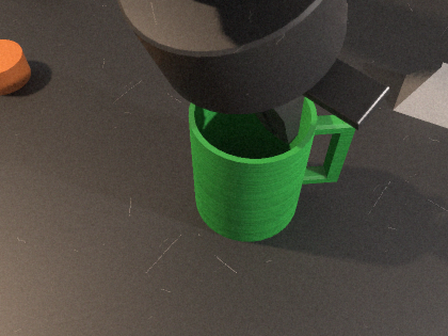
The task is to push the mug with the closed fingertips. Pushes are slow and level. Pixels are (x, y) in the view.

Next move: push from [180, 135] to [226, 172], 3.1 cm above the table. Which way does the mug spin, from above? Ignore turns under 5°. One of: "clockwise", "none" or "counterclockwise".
counterclockwise
